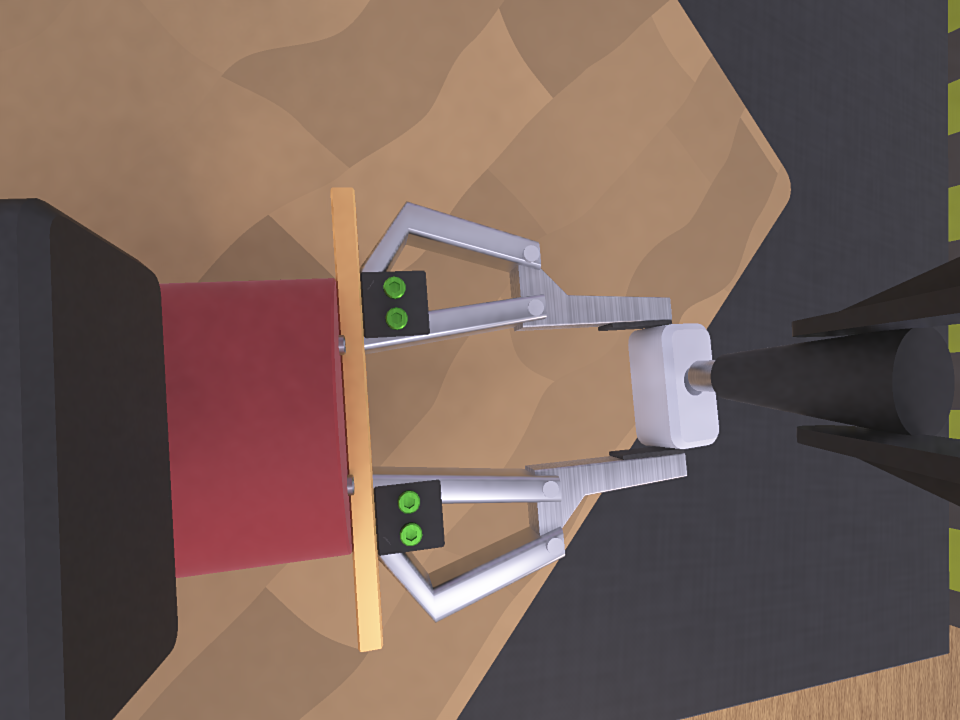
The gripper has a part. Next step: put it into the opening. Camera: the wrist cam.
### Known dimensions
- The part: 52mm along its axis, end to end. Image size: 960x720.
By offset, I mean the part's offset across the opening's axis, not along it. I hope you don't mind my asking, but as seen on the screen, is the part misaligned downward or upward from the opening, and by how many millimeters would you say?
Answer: Upward, 1.4 mm
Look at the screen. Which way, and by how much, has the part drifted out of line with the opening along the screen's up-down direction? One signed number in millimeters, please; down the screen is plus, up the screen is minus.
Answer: -1.4 mm
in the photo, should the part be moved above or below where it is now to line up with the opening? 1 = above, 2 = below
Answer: 2
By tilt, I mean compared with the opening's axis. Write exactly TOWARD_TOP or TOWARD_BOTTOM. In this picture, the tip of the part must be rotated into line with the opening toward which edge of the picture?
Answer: TOWARD_BOTTOM
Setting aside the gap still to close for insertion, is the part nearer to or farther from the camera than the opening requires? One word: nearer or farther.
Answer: nearer
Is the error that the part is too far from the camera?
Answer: No
